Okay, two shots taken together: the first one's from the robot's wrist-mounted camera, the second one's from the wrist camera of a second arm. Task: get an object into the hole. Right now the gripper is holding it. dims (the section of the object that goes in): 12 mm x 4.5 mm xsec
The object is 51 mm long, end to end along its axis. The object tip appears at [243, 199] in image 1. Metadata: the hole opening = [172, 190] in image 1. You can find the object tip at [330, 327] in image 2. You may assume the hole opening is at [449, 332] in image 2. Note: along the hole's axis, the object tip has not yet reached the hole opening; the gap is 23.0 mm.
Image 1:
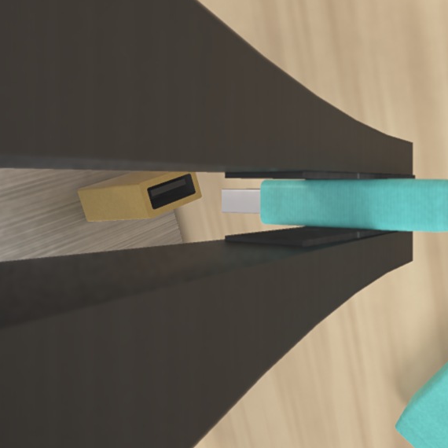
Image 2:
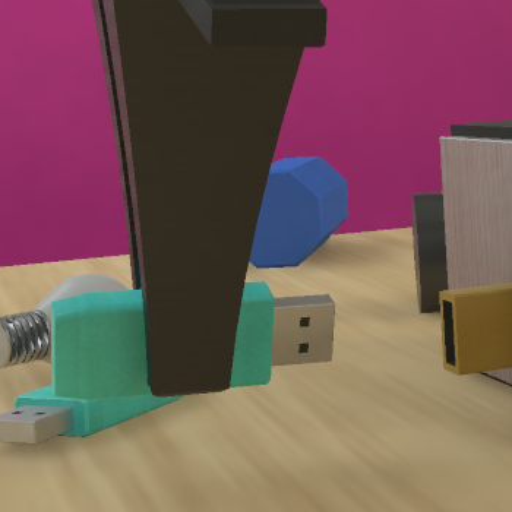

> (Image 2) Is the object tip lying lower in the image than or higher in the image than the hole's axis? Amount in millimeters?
Higher, 3.8 mm
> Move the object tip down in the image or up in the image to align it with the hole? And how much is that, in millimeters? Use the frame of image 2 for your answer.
Down, 3.8 mm
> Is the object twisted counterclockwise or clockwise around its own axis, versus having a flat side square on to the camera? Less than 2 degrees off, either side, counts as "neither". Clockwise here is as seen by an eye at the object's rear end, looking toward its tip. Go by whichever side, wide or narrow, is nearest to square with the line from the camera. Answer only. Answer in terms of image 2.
Clockwise
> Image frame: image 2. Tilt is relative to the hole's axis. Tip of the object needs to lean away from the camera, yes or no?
Yes
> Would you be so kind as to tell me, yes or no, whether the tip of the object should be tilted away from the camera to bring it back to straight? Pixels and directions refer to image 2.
Yes
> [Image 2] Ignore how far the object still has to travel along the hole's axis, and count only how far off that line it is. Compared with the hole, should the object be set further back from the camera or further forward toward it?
Further forward
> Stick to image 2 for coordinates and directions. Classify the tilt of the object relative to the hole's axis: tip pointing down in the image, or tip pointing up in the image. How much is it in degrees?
Down, 3 degrees
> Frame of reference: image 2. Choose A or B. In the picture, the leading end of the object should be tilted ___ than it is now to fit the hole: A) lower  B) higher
B
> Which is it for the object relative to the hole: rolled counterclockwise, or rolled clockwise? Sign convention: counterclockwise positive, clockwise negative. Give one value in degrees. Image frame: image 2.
-16
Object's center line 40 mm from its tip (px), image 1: [427, 203]
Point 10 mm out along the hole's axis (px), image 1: [205, 188]
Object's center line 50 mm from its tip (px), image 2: [57, 348]
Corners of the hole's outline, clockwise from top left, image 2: [442, 299], [452, 302], [455, 366], [446, 362]
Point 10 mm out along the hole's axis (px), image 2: [400, 339]
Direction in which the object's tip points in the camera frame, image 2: [0.94, -0.02, 0.33]
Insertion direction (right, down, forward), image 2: [0.92, -0.06, 0.39]
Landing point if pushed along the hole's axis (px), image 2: [443, 313]
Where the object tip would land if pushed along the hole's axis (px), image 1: [162, 205]
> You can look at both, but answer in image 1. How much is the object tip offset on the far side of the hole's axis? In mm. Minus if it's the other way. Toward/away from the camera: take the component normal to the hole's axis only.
-2.8
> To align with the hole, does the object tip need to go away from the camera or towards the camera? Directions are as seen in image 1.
Away
